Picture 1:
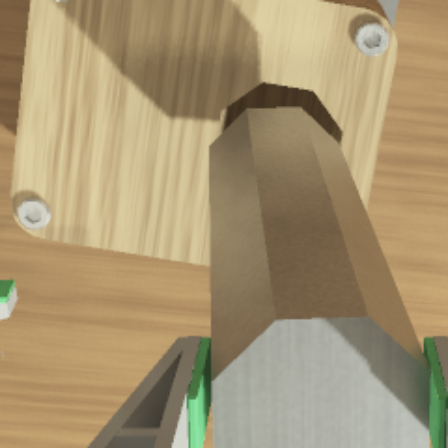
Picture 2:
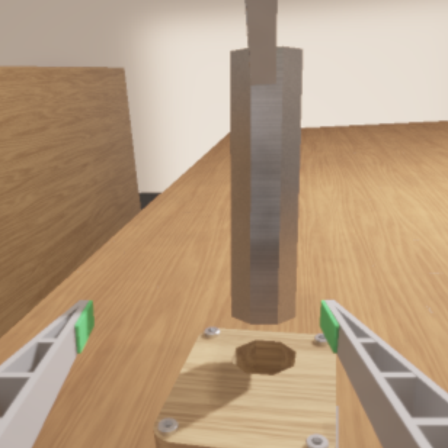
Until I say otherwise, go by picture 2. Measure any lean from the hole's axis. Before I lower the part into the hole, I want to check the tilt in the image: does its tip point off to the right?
No

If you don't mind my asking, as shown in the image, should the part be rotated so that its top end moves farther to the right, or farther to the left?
Its top end should move 2° farther to the left.

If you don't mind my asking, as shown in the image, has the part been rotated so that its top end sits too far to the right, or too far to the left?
Its top end sits 2° too far to the right.

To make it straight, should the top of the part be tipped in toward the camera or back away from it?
It should be tipped 5 degrees in toward the camera.
